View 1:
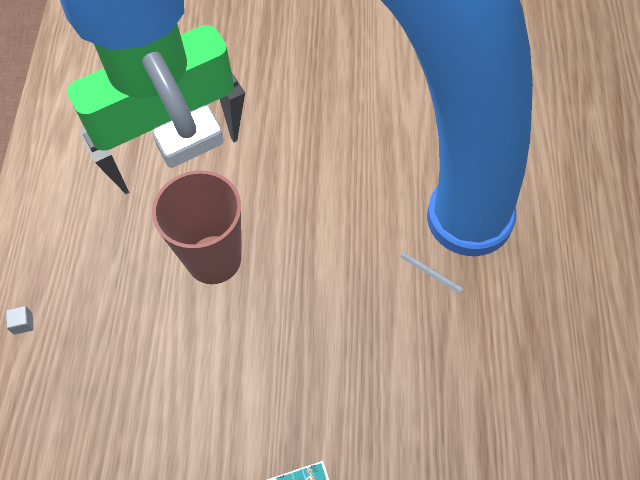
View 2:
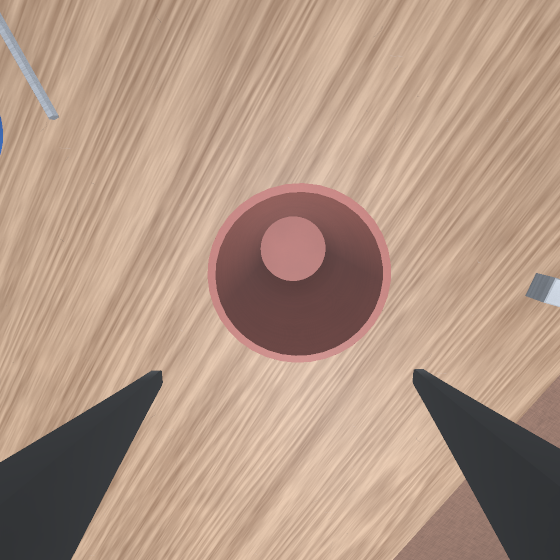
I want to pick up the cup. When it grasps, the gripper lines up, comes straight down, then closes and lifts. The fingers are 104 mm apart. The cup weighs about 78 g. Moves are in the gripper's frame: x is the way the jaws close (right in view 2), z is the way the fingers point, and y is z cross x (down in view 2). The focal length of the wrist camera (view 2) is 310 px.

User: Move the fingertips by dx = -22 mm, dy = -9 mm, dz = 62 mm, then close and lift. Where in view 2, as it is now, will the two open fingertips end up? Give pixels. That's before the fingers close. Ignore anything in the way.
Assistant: [163, 309] and [335, 308]

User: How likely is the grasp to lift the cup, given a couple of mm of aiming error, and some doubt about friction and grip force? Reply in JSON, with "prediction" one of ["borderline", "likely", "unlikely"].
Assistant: {"prediction": "unlikely"}
